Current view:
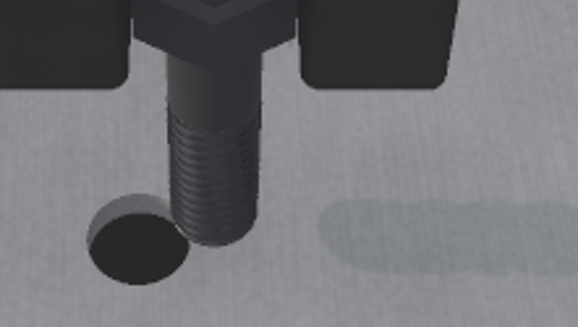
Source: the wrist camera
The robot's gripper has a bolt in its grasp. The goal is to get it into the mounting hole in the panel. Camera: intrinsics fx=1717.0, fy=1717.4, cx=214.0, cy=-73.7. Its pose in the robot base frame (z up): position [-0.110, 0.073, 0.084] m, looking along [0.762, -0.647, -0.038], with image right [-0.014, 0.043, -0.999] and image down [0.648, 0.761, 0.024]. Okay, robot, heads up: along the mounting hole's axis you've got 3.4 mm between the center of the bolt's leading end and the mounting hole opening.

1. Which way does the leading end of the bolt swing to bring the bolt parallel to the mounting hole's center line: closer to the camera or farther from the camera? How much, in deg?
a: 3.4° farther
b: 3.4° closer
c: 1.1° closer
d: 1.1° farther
a

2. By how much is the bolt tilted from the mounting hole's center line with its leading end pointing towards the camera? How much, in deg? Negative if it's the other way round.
3.4

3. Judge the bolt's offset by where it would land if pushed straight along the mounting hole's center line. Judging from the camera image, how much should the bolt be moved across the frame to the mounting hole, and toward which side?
6.8 mm toward the left

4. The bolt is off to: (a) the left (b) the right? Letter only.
b

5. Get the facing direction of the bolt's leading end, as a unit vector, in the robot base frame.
[1.00, 0.06, -0.01]

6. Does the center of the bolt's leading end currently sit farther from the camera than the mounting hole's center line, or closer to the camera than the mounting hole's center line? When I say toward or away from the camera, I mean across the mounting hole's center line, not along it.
Farther

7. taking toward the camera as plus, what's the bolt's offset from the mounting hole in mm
-0.7 mm

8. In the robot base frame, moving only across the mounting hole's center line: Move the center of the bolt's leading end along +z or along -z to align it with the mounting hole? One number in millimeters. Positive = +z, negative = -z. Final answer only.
6.8

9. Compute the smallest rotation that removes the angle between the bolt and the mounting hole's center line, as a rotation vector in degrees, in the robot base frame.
[0, -1, -3]

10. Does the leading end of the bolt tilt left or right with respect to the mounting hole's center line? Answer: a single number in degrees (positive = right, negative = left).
0.7

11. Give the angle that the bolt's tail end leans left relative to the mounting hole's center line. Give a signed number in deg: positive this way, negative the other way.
0.7

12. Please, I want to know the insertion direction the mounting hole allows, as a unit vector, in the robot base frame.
[1.00, 0.00, 0.00]

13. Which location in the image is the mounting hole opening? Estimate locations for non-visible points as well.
(138, 238)

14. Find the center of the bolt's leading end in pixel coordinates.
(214, 211)

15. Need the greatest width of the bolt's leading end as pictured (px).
85 px

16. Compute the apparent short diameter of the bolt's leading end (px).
71 px

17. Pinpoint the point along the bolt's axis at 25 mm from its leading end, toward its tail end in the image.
(214, 30)

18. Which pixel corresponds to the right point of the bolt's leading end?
(256, 211)

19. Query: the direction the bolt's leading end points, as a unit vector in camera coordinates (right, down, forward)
[0.00, 0.69, 0.72]

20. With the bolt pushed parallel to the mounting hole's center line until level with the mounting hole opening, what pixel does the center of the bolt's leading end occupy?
(213, 231)

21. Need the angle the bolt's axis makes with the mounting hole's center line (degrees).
3.5°
